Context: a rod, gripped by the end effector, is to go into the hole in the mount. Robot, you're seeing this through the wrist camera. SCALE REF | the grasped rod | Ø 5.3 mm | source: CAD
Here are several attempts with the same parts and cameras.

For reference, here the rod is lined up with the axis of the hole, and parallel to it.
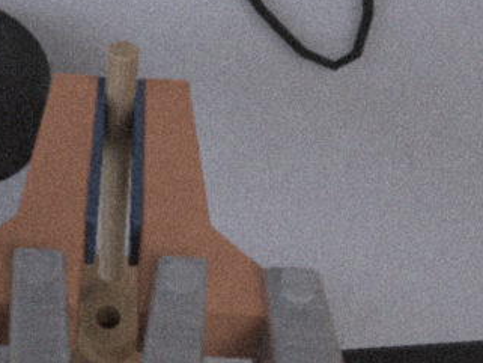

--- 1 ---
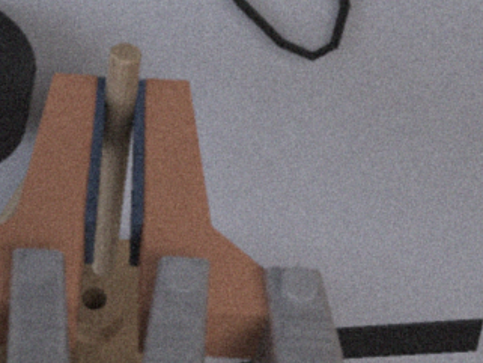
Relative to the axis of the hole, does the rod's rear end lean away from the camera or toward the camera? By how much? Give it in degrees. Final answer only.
0 deg

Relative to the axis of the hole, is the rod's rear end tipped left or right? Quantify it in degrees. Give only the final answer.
2 deg right

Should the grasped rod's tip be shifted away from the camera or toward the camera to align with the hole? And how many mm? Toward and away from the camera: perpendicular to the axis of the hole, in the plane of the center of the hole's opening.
3.8 mm away
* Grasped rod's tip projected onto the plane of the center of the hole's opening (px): (101, 312)
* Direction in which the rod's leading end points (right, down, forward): [-0.08, 0.76, 0.65]

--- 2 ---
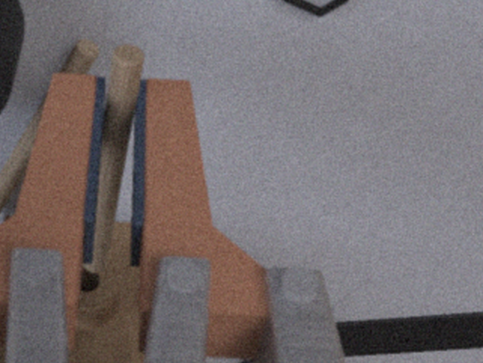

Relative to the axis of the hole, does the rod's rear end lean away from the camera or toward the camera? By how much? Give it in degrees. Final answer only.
3 deg toward

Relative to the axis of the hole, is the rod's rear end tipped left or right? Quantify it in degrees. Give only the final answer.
4 deg right

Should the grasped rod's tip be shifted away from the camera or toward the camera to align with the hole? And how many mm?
0.5 mm toward
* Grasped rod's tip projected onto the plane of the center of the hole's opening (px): (94, 278)
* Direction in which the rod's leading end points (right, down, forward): [-0.11, 0.74, 0.66]
